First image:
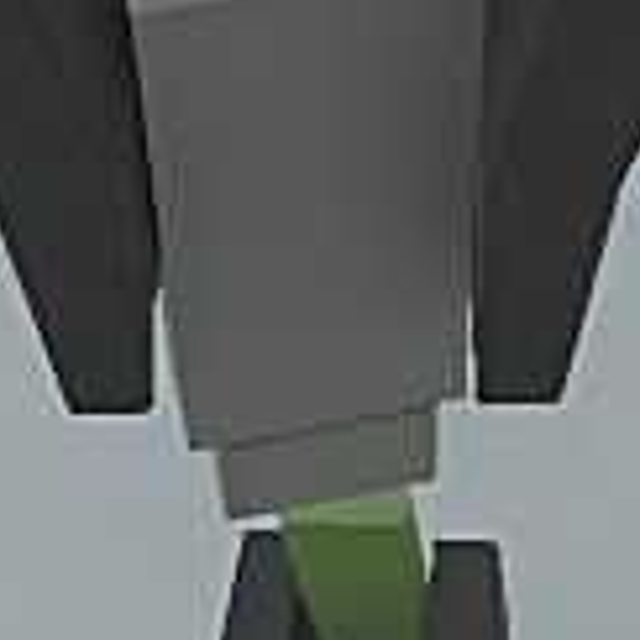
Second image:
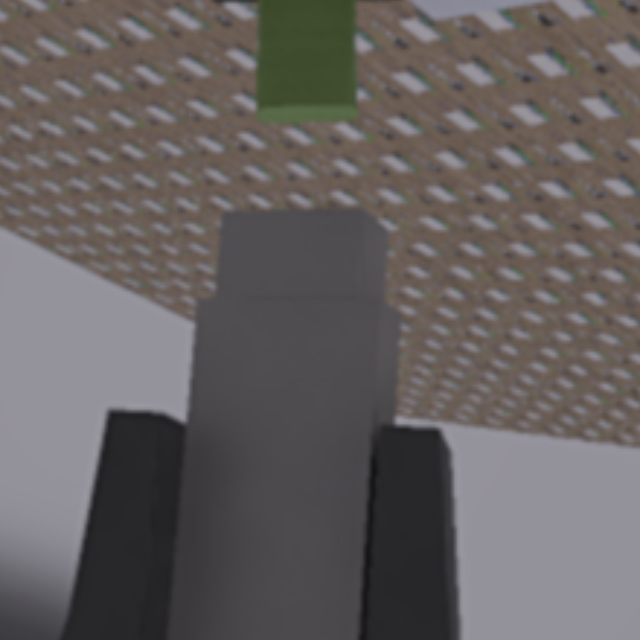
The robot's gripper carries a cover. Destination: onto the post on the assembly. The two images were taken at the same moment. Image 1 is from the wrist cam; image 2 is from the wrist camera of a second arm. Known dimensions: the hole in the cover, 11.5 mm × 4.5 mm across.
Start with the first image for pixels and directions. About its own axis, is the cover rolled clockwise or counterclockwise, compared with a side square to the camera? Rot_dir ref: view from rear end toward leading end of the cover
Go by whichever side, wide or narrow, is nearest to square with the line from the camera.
counterclockwise
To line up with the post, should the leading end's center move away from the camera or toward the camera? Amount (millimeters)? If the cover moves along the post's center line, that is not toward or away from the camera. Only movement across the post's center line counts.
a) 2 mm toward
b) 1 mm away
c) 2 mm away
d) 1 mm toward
c
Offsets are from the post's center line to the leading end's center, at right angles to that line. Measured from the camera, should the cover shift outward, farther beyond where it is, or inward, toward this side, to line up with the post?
Outward
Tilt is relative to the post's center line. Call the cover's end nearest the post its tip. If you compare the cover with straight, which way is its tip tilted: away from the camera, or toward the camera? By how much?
Toward the camera, 6 degrees
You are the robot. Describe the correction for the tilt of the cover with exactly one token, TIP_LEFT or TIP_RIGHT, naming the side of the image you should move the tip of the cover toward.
TIP_RIGHT
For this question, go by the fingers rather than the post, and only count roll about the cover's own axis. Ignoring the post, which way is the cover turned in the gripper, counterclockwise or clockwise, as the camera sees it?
It's turned counterclockwise in the gripper.
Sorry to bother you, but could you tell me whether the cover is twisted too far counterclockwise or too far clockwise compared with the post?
Counterclockwise
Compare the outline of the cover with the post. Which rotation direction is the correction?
Clockwise
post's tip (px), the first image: (343, 501)
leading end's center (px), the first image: (320, 454)
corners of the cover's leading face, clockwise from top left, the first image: (203, 426), (412, 384), (438, 482), (226, 524)
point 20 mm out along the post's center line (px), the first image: (312, 377)
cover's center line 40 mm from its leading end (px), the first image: (301, 50)
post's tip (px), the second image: (306, 114)
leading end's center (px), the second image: (305, 220)
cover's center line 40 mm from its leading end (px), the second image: (275, 623)
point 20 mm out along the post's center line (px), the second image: (306, 293)
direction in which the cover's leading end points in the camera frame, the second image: [0.08, -0.98, 0.16]
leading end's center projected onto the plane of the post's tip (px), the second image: (305, 104)
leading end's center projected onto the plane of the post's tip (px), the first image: (340, 529)
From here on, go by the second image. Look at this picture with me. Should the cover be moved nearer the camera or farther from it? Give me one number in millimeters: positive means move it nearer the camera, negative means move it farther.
-2 mm
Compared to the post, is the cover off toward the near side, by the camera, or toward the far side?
Toward the near side, 2 mm.
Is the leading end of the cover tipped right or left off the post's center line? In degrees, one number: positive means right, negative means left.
4
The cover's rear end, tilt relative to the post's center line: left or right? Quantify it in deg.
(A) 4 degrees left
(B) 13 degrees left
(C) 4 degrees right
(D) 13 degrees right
A
